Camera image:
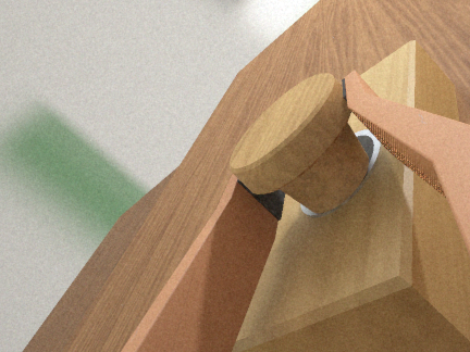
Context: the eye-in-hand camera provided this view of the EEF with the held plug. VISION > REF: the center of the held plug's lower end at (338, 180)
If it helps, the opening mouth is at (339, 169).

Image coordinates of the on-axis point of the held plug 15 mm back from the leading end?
(307, 148)
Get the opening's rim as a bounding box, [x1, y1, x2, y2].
[306, 135, 373, 208]
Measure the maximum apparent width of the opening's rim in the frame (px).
92
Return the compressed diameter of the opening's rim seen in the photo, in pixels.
38
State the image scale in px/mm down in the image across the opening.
3.0
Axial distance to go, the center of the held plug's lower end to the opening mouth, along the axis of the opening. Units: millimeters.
0.7 mm
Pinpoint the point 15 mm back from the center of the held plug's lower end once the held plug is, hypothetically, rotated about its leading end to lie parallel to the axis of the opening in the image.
(306, 149)
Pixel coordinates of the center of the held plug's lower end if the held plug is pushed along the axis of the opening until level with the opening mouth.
(339, 181)
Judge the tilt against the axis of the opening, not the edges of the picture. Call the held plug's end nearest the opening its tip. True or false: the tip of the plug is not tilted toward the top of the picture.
True
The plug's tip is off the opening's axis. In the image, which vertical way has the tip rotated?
Down
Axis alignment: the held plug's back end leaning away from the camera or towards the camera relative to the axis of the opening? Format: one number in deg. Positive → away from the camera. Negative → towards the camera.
-1
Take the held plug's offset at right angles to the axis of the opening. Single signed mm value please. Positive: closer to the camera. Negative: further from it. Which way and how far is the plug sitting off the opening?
6.4
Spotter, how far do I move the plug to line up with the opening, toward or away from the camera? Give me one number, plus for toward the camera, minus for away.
-6.4 mm
